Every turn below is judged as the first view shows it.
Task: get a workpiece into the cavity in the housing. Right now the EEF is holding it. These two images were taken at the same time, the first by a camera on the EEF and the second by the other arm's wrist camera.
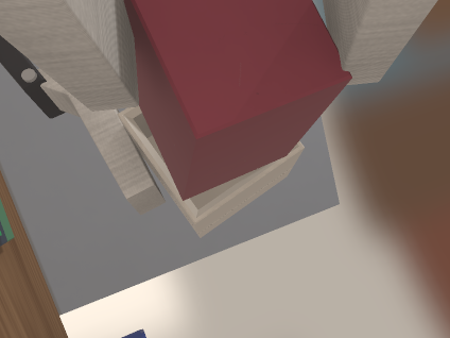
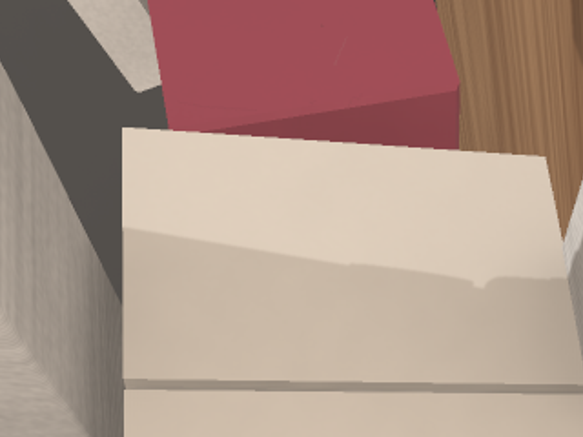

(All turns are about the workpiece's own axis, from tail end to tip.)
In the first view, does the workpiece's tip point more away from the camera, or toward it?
away
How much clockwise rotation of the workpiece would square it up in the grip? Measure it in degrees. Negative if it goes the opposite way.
+19
